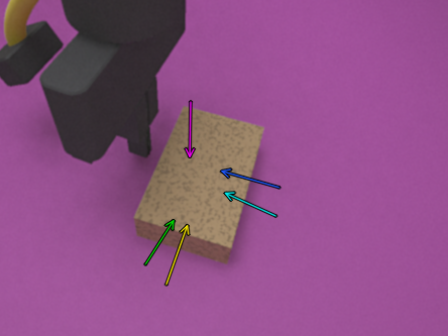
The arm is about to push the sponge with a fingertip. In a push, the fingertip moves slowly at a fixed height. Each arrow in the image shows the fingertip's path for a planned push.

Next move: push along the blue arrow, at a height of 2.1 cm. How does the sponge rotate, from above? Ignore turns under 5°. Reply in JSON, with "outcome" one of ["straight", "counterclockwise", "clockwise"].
{"outcome": "counterclockwise"}
